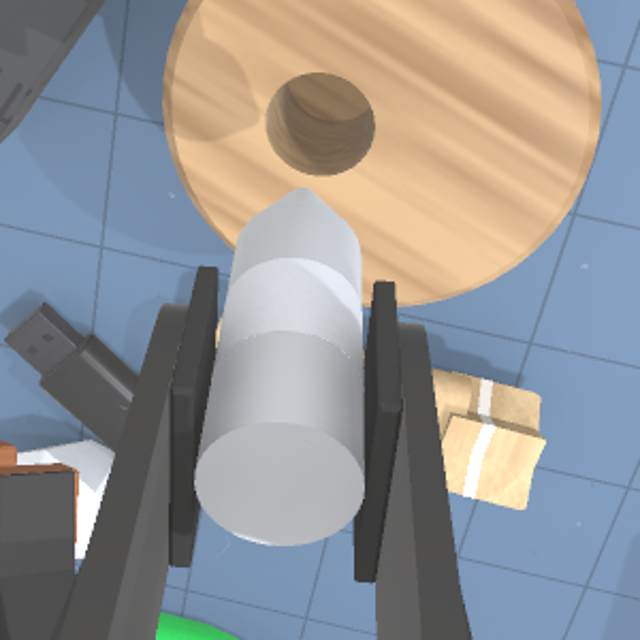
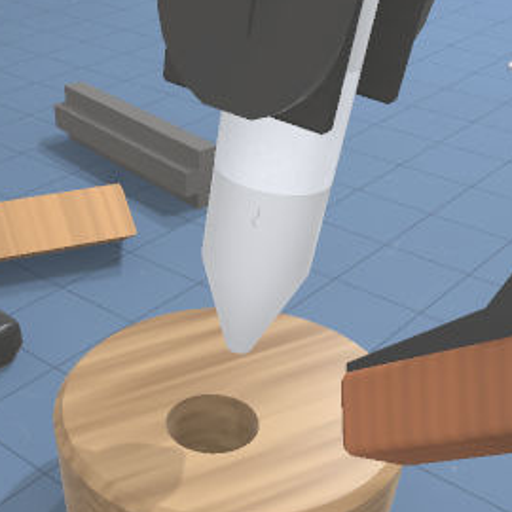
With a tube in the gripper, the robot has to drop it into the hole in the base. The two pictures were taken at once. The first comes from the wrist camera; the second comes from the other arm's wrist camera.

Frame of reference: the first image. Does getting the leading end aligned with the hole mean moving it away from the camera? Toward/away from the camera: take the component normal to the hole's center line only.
No

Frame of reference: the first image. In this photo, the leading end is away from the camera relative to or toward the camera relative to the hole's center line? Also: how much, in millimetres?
5 mm away

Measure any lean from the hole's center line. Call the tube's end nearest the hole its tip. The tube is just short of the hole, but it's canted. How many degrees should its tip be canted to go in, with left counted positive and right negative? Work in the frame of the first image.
-6°

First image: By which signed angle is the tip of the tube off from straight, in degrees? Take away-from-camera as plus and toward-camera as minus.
-3°
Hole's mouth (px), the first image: (319, 125)
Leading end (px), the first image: (302, 200)
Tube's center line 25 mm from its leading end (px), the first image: (294, 299)
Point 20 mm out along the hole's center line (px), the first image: (304, 175)
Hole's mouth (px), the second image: (212, 422)
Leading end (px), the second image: (238, 346)
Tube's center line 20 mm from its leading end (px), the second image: (261, 229)
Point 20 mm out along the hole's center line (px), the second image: (216, 329)
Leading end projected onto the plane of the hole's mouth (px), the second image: (232, 432)
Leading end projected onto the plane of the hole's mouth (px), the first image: (316, 152)
